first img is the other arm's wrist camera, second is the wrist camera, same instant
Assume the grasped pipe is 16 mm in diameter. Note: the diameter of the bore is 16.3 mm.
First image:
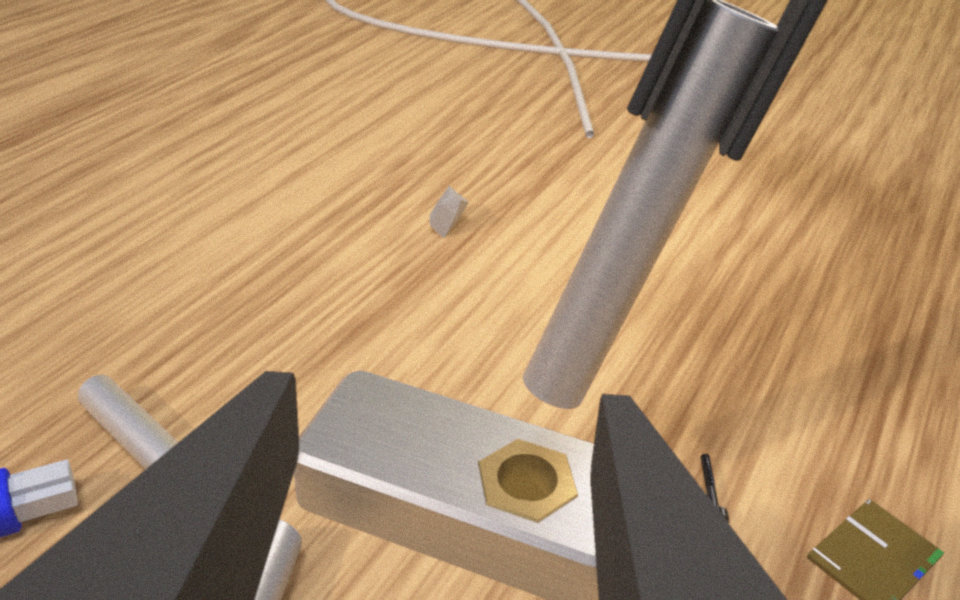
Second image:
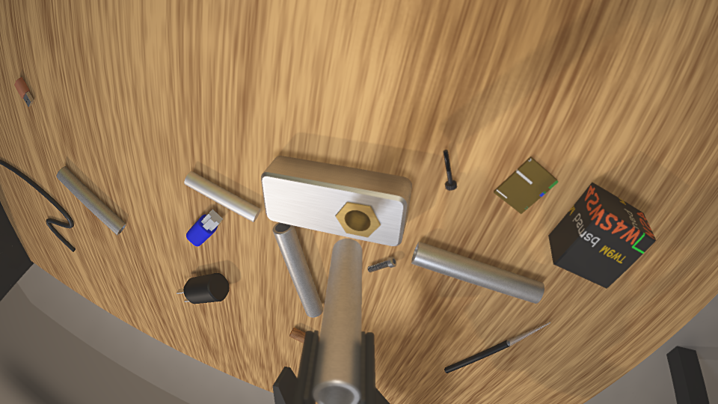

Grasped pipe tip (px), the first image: (552, 388)
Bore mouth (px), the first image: (527, 477)
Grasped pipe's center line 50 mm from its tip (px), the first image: (640, 213)
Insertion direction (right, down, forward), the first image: [-0.06, 0.78, 0.63]
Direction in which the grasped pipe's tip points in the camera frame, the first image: [-0.36, 0.82, 0.45]
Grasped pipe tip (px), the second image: (347, 251)
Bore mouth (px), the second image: (357, 220)
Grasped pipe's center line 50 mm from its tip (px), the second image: (342, 310)
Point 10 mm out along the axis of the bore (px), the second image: (353, 231)
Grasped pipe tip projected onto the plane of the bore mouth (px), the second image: (361, 216)
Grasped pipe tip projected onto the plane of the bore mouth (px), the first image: (540, 468)
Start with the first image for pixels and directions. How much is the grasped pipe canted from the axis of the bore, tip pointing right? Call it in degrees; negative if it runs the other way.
-16
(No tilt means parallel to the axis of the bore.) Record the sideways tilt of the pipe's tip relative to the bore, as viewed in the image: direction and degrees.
Left, 16°
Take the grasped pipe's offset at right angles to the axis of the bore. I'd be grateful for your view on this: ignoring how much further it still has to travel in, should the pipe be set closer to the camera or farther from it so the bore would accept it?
closer
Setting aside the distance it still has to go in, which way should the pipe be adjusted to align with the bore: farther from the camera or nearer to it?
Nearer
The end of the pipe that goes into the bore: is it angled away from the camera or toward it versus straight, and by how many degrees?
Toward the camera, 13°
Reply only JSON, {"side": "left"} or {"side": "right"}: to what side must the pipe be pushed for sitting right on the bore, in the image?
{"side": "left"}
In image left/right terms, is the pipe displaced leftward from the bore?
No
